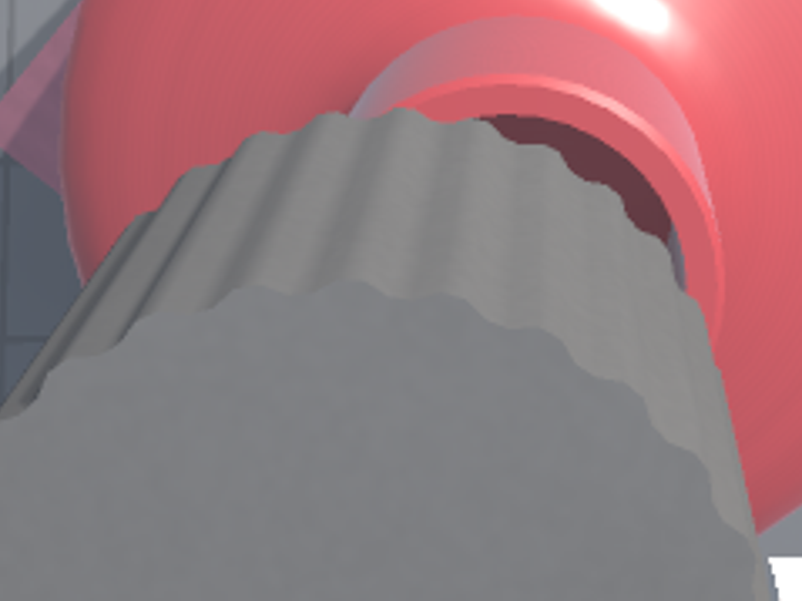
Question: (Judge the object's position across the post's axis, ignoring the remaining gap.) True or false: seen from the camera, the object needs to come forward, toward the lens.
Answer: True

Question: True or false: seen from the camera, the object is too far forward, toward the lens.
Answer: False

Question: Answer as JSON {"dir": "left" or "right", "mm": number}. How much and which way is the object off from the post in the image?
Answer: {"dir": "left", "mm": 5.1}

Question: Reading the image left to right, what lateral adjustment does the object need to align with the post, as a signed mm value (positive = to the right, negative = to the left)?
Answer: +5.1 mm

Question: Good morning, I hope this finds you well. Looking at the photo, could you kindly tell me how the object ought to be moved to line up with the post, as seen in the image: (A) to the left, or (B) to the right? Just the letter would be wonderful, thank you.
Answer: B
